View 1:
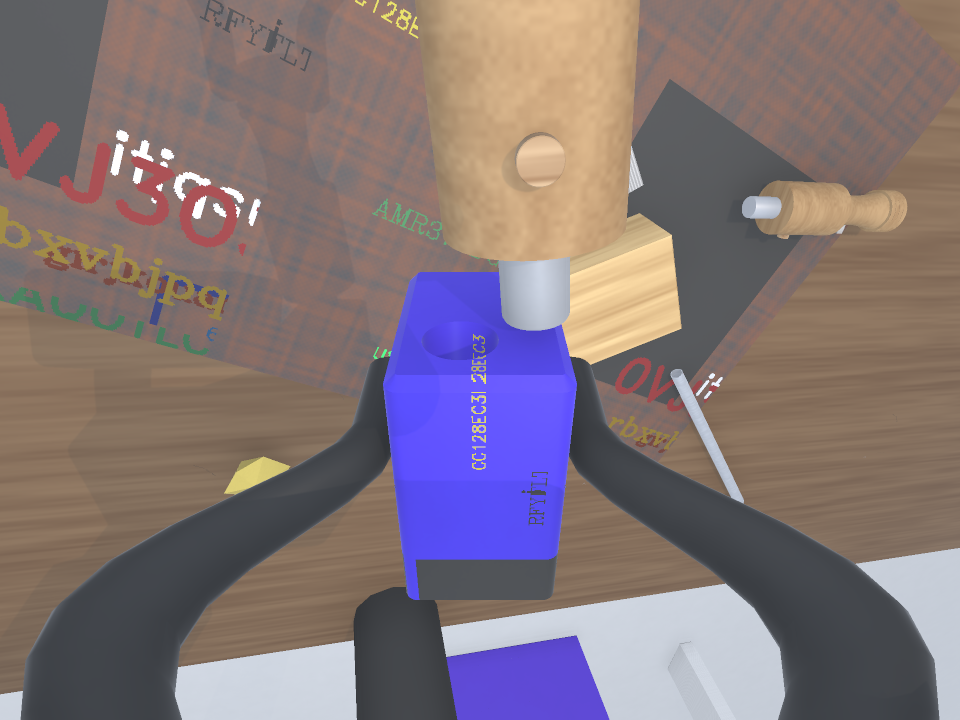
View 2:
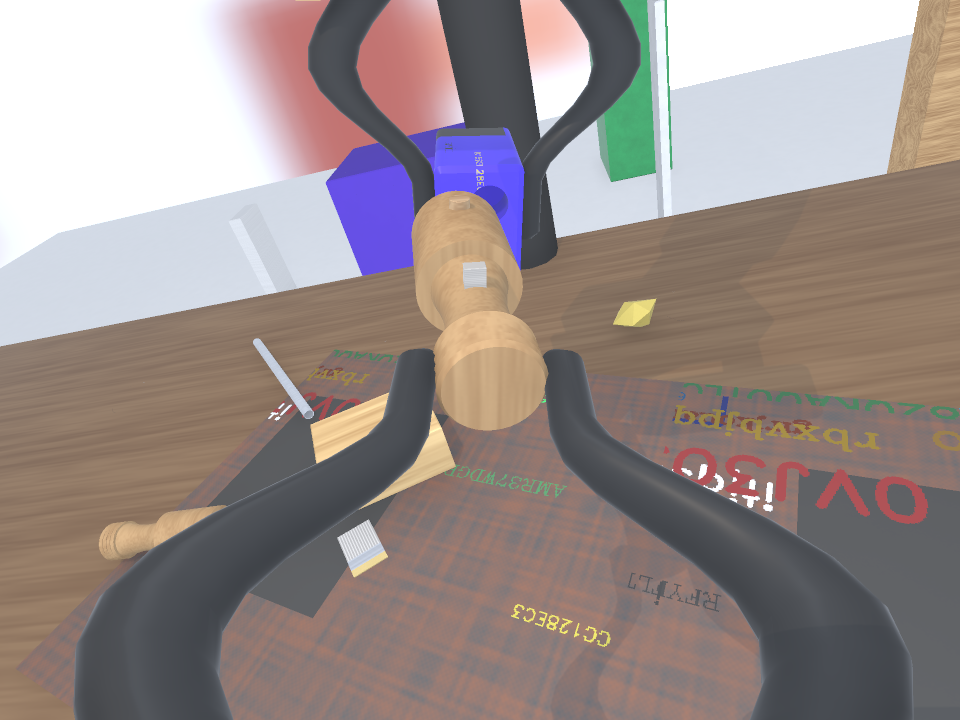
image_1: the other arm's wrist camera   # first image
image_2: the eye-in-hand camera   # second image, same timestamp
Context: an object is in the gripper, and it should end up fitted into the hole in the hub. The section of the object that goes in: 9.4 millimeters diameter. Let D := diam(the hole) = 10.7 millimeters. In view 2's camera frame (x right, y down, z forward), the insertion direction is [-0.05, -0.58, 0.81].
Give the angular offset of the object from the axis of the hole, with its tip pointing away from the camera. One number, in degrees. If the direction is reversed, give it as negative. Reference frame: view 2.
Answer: -1
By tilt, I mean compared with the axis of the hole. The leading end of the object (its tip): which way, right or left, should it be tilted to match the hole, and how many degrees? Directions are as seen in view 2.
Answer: Right, 5°
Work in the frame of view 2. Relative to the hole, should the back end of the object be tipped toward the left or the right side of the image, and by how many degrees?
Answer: Toward the left side, 5 degrees
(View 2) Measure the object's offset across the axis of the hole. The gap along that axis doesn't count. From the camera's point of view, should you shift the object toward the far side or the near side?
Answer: The near side
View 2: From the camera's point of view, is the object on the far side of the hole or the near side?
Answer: The far side
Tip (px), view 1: (535, 315)
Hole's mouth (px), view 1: (460, 339)
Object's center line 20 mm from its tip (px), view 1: (531, 167)
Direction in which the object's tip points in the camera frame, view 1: [0.08, 0.85, 0.53]
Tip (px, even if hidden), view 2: (452, 216)
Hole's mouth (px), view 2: (489, 204)
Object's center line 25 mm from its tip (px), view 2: (461, 254)
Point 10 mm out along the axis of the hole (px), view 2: (491, 217)
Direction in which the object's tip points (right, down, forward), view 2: [-0.13, -0.58, 0.81]
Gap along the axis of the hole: 2.7 mm
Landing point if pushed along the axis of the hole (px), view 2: (452, 213)
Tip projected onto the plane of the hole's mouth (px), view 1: (534, 331)
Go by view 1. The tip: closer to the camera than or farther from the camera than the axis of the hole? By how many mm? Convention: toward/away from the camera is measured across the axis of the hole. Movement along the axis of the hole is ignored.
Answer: 2.7 mm farther
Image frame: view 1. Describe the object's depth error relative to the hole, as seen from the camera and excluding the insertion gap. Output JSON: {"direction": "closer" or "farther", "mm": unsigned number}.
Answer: {"direction": "farther", "mm": 2.7}
